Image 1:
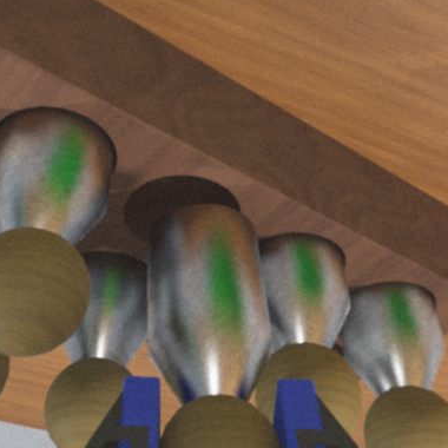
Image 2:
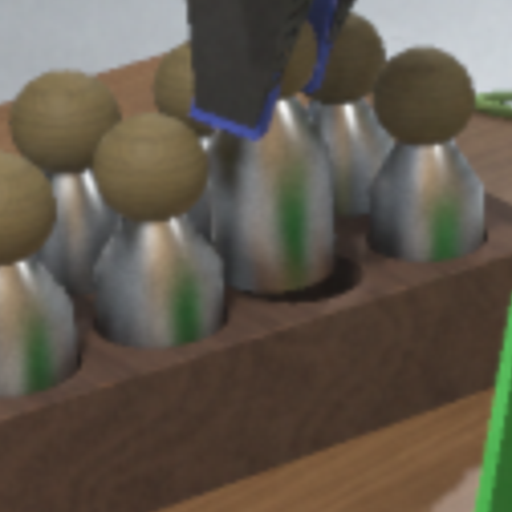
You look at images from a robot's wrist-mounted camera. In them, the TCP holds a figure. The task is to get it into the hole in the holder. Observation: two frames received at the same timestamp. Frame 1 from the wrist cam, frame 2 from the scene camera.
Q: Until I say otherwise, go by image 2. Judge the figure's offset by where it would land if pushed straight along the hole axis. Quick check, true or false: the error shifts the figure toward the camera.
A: True
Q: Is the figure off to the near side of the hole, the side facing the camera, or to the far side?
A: near
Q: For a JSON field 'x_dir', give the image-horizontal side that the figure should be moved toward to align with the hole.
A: right
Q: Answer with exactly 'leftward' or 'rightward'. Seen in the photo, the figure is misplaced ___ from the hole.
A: leftward
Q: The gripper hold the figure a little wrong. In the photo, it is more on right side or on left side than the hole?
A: Left side
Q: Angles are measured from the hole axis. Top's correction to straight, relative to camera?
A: 3° away from the camera.
